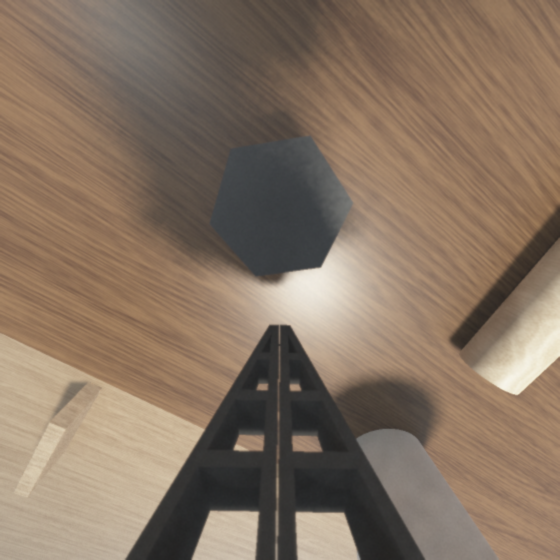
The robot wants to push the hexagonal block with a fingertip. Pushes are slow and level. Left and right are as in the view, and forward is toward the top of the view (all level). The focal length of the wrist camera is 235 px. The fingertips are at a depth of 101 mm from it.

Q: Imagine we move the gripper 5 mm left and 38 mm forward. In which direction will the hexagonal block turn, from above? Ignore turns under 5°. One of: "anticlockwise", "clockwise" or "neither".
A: clockwise
